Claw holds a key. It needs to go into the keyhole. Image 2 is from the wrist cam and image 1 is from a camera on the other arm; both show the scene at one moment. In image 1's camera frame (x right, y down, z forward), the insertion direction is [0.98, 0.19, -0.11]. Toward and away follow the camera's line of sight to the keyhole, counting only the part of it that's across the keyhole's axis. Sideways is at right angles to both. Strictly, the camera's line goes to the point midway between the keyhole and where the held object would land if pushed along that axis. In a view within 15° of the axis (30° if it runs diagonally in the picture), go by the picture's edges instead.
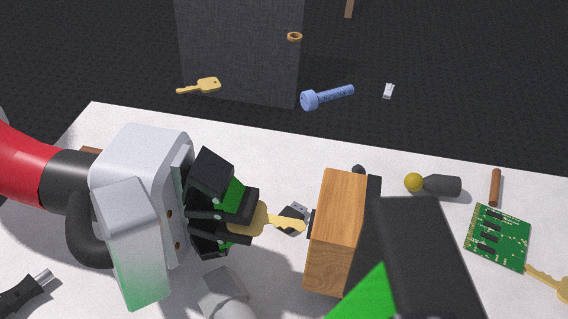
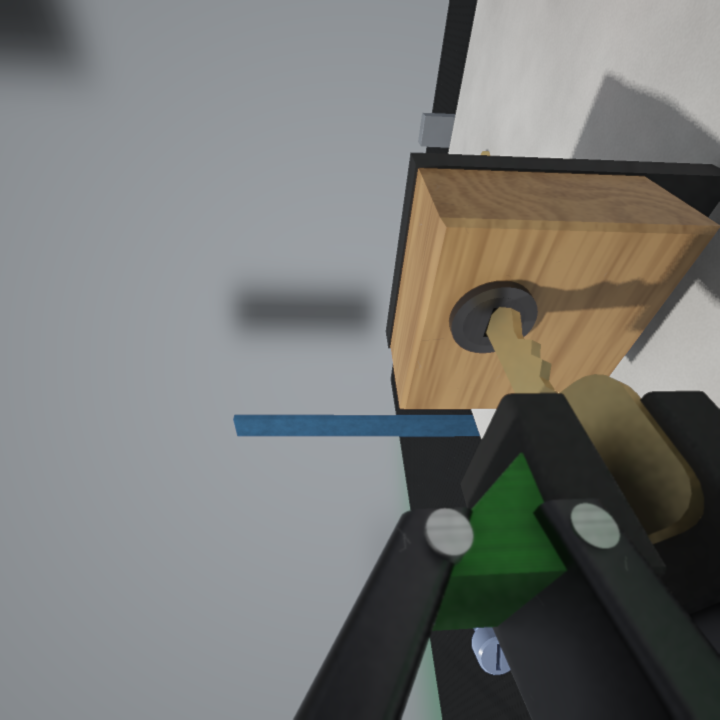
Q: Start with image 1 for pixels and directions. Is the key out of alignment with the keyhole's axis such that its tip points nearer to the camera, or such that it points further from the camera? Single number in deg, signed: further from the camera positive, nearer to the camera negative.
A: -0.8
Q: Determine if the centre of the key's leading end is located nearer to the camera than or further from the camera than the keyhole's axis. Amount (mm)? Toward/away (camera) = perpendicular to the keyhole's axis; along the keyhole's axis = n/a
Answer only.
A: 2.8 mm nearer
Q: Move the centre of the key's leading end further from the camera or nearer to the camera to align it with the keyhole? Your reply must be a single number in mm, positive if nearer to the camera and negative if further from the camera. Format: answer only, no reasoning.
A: -2.8
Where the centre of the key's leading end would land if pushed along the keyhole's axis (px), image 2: (497, 309)
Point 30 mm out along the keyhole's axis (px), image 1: (265, 214)
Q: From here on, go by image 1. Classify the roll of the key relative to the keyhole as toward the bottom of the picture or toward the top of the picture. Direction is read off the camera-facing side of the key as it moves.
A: Down
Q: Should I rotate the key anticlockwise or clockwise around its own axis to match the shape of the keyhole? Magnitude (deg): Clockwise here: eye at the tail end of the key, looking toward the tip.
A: 27.2 degrees anticlockwise
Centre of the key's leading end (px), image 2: (499, 313)
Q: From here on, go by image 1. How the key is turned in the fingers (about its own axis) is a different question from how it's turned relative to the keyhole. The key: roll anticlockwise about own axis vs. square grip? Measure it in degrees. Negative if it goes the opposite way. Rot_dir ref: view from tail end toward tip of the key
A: -27.2
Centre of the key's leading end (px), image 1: (305, 227)
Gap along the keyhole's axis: 1.6 mm
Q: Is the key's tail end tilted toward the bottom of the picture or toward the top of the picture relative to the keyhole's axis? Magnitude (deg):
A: 1.3 degrees down
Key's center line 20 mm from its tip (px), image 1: (275, 222)
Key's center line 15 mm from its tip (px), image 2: (524, 358)
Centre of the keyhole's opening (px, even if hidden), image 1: (309, 223)
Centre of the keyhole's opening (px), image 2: (493, 322)
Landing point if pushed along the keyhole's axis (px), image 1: (308, 228)
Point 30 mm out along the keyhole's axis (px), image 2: (541, 426)
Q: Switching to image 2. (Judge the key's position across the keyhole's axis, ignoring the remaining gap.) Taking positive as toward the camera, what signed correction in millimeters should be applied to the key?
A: -3.6 mm
